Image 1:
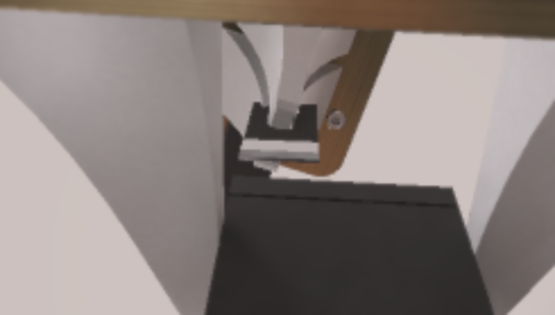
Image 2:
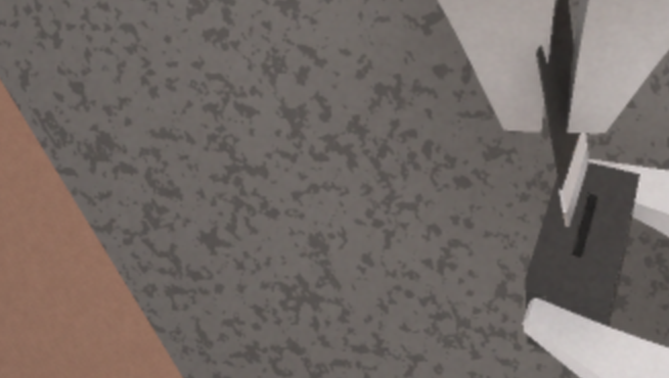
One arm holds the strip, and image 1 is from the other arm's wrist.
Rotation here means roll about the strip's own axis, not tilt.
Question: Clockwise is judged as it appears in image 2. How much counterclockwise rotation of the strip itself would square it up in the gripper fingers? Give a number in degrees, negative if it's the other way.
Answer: 16

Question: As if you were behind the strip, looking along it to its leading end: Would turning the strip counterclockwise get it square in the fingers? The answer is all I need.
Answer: yes

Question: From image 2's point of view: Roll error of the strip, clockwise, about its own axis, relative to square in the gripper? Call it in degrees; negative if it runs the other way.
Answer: 16

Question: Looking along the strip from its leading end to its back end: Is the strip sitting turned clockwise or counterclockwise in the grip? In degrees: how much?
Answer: counterclockwise, 16°

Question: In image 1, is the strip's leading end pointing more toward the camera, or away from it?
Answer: toward
